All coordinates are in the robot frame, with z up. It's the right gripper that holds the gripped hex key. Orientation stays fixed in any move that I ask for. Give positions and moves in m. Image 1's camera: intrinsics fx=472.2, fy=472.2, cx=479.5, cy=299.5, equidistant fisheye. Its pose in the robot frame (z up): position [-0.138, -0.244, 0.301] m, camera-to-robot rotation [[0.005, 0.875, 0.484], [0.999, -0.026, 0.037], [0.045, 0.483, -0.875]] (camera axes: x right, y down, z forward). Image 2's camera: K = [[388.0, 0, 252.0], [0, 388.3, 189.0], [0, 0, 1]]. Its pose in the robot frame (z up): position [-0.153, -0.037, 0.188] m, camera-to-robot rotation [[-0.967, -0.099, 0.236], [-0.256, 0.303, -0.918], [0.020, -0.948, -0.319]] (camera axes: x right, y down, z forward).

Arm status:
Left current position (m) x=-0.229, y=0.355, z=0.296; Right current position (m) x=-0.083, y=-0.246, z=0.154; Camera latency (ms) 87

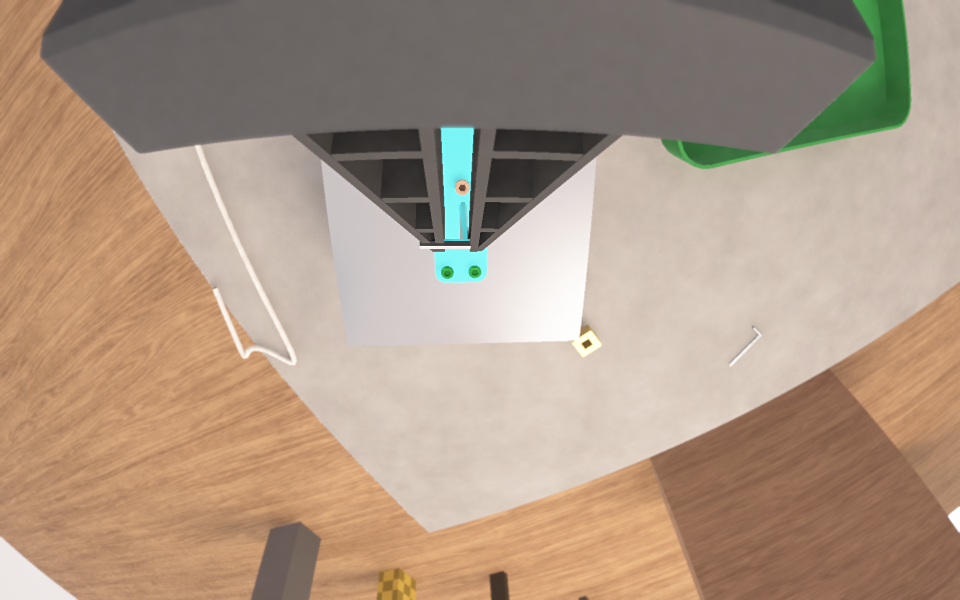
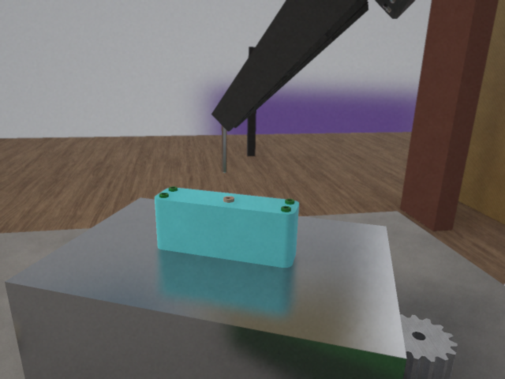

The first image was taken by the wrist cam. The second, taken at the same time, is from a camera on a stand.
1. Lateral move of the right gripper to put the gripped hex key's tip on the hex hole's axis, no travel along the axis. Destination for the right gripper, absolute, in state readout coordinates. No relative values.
x=-0.086, y=-0.246, z=0.154
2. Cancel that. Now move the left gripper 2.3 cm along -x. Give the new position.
x=-0.252, y=0.355, z=0.296
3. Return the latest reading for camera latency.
87 ms
